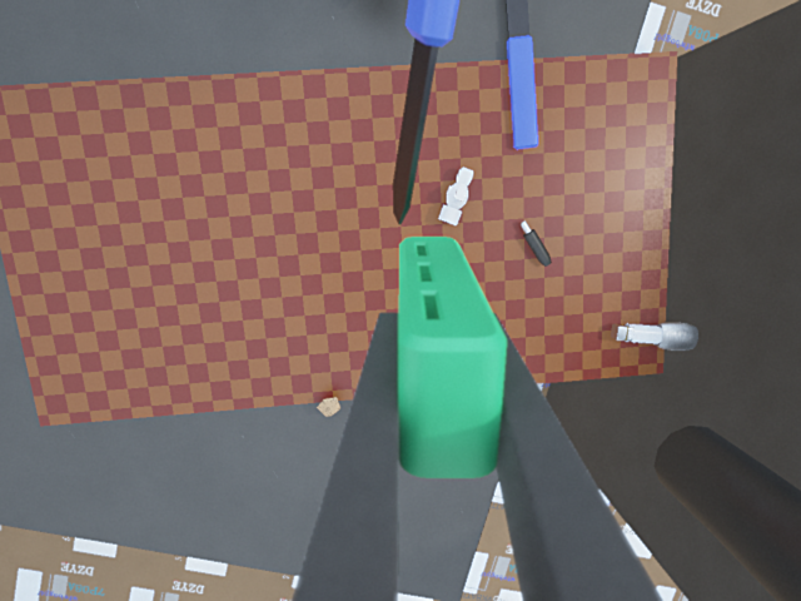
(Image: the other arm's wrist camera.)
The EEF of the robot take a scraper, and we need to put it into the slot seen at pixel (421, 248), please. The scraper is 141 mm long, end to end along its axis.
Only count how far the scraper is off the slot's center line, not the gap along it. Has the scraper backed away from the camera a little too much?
No

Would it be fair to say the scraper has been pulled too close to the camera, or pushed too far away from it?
pulled

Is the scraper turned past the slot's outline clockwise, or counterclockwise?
counterclockwise

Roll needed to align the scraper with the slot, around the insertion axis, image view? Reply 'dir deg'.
cw 13

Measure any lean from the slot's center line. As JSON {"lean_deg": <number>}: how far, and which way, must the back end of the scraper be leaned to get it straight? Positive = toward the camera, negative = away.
{"lean_deg": -15}

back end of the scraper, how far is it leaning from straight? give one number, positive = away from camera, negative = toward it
-15°

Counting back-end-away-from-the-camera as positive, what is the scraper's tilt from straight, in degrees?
-15 degrees

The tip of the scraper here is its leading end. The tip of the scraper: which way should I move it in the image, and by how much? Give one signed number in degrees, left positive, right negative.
-9°

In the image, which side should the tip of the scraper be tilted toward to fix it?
Right

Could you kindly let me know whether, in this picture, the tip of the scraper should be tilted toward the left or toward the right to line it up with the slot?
The tip should be tilted toward the right.

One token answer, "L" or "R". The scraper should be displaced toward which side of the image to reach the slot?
R

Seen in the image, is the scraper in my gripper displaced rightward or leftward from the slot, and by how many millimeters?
Leftward, 8.2 mm
